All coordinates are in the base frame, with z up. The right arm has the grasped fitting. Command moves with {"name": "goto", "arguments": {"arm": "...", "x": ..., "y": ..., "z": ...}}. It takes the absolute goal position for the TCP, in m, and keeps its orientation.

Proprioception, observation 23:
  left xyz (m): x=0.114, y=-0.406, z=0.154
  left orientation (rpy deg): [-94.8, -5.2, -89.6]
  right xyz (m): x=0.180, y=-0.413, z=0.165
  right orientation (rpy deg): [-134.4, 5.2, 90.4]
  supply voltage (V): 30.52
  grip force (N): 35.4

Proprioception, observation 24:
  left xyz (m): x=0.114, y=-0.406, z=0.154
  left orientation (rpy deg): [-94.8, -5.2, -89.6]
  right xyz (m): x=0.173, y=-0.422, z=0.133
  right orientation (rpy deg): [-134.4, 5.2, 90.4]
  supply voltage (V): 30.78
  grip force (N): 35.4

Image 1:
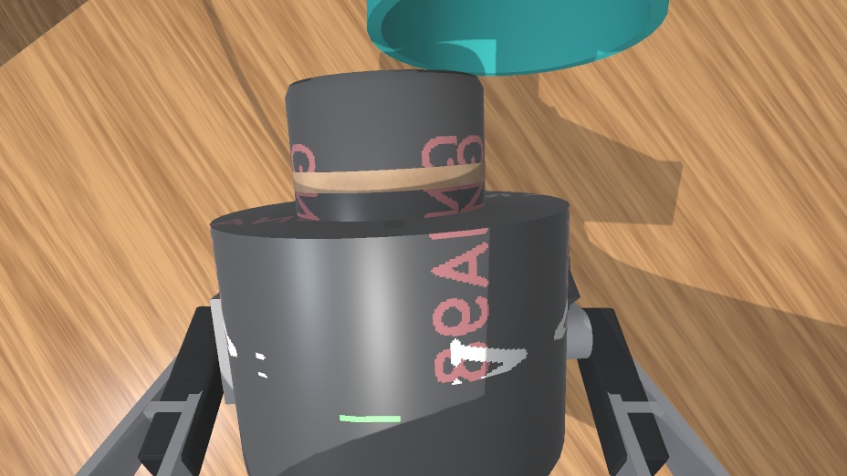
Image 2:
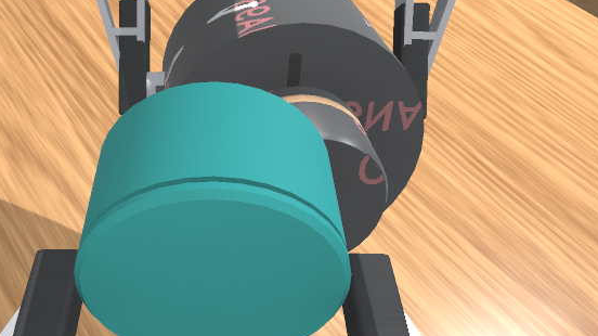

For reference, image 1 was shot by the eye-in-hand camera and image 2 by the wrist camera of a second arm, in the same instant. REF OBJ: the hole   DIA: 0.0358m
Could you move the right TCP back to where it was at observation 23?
{"name": "goto", "arguments": {"arm": "right", "x": 0.180, "y": -0.413, "z": 0.165}}

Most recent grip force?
35.4 N
